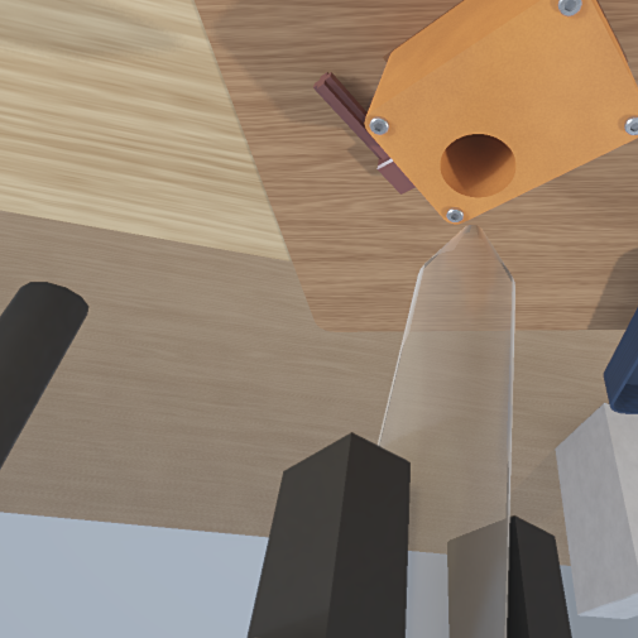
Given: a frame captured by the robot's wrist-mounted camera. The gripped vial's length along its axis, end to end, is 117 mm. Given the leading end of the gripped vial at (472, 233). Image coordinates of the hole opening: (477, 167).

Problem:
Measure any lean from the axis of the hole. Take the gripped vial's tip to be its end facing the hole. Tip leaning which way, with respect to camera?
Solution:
Away from the camera.

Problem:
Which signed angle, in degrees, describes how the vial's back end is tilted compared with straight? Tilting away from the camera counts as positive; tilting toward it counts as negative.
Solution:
-3°

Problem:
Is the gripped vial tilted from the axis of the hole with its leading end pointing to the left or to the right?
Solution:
Right

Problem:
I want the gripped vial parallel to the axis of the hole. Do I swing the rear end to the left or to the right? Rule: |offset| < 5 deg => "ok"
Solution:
ok

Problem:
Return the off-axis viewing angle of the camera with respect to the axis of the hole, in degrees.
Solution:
34

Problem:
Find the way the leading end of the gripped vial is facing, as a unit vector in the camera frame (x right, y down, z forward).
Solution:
[0.14, -0.61, 0.78]

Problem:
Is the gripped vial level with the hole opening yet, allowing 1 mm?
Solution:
No

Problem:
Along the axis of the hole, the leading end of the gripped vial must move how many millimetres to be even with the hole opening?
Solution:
38.5 mm

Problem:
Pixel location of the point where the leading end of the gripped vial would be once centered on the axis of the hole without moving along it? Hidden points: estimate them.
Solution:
(473, 235)

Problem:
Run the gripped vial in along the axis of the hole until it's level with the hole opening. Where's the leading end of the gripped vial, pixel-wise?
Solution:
(476, 165)
